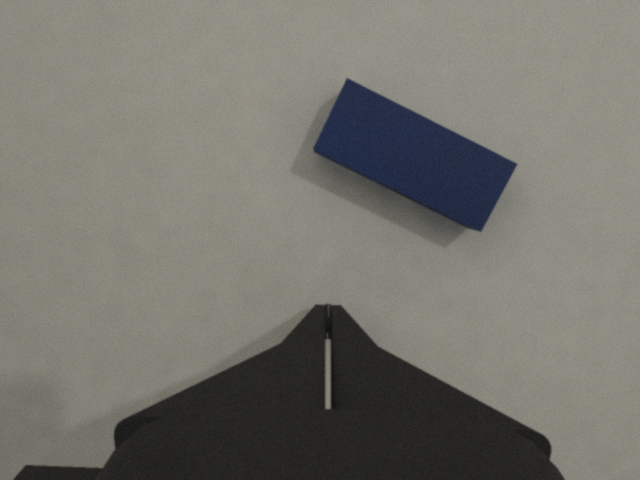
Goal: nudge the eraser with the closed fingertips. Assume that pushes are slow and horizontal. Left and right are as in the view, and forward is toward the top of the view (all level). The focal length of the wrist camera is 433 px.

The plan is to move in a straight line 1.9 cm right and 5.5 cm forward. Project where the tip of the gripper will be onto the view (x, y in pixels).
[392, 132]

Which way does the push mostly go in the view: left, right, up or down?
up

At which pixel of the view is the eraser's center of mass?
[411, 157]

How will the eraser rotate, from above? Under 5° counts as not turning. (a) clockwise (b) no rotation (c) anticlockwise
a

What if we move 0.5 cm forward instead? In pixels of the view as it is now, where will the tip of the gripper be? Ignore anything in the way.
[328, 295]
